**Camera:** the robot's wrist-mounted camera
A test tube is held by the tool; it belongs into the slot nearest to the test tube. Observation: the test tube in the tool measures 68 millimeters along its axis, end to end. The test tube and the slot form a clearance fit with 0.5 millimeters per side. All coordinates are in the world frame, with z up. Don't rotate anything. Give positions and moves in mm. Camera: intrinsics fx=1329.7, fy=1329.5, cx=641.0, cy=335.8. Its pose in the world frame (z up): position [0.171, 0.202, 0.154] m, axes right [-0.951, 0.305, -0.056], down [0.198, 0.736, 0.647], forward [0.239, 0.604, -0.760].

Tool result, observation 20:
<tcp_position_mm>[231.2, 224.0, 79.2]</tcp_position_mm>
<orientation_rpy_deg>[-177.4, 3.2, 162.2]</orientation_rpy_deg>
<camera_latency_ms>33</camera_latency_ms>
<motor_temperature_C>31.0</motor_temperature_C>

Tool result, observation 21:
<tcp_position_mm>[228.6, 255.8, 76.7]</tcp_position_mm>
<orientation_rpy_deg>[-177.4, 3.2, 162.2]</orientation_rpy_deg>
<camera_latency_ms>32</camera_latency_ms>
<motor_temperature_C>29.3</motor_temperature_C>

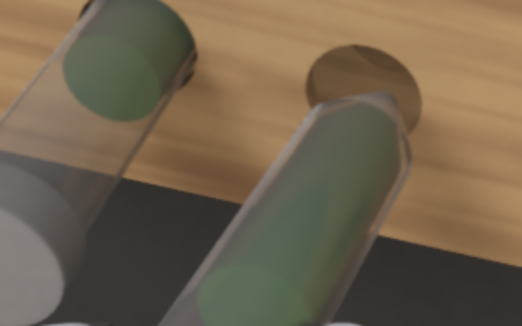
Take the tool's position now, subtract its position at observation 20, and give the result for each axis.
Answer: [-2.6, 31.8, -2.5]

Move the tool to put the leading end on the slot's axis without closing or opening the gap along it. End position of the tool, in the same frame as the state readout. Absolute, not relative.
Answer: [231.5, 255.7, 76.7]

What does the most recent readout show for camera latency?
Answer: 32 ms

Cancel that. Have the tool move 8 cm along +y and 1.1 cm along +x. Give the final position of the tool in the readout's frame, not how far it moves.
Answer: [239.6, 335.8, 76.7]
